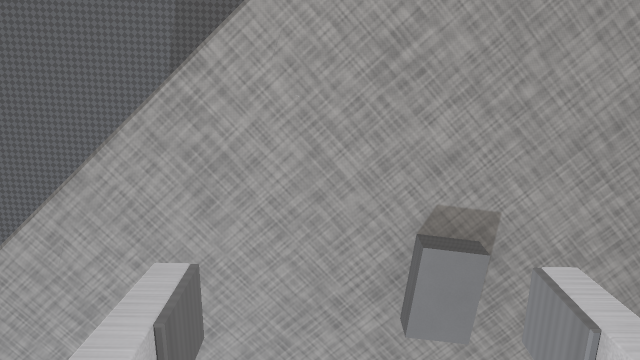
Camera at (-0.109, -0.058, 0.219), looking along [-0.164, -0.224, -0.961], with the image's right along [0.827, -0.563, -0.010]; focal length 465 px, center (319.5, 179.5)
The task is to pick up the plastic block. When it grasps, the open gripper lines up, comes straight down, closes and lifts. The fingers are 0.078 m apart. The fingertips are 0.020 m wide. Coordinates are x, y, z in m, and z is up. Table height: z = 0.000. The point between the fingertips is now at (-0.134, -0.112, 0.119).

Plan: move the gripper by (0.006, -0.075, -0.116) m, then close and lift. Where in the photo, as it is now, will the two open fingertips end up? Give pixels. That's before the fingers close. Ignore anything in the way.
(359, 284) and (511, 286)

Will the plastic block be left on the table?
No.

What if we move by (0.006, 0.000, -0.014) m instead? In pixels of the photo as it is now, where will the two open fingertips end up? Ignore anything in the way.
(234, 261) and (525, 264)

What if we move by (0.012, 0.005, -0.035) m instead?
(253, 210) and (508, 213)
